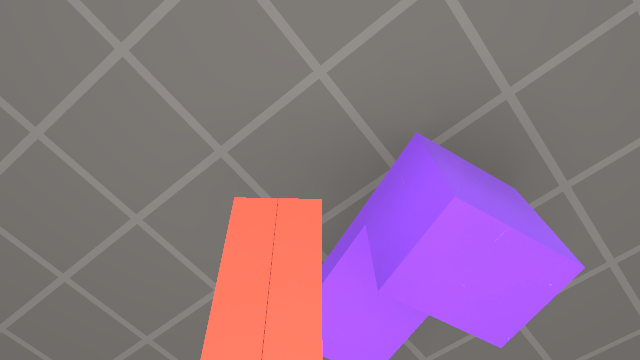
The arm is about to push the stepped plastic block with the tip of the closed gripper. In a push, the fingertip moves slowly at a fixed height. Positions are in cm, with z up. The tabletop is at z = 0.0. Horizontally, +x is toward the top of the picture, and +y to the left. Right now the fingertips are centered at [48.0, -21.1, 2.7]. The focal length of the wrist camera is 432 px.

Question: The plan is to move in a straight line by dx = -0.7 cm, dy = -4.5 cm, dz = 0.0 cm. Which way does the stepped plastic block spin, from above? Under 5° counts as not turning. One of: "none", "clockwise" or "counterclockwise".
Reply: clockwise
